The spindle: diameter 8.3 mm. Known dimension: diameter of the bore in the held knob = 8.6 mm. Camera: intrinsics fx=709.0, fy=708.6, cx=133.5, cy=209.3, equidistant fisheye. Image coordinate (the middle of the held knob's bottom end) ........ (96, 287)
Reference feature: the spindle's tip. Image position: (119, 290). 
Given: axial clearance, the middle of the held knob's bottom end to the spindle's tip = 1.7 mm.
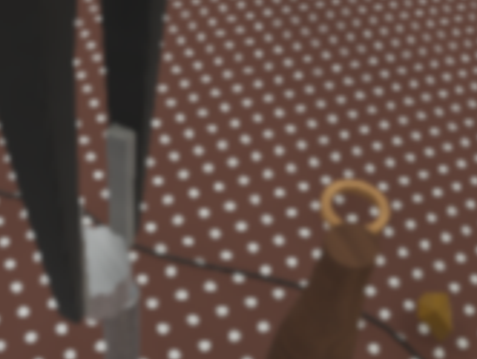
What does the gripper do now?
Tilt the held knob's top 2° right and 12° farther from the camera, pivoting on its bottom. Shift the held knob 4.7 mm right. Then guide it straight on.
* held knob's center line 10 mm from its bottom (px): (92, 267)
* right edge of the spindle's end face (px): (136, 289)
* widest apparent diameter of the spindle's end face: 34 px
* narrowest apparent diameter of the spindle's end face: 28 px
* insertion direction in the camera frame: [0.01, 0.66, 0.75]
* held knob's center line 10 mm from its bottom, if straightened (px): (94, 257)
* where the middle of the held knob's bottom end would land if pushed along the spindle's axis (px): (97, 292)
